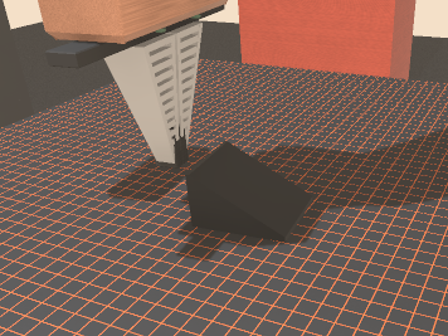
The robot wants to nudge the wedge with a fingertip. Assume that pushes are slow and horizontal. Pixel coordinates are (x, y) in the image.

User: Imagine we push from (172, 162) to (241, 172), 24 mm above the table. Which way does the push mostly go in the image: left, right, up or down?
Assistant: right

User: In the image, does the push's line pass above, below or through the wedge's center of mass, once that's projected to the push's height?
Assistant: Through it

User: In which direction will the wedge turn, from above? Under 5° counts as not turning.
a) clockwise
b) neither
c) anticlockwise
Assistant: b
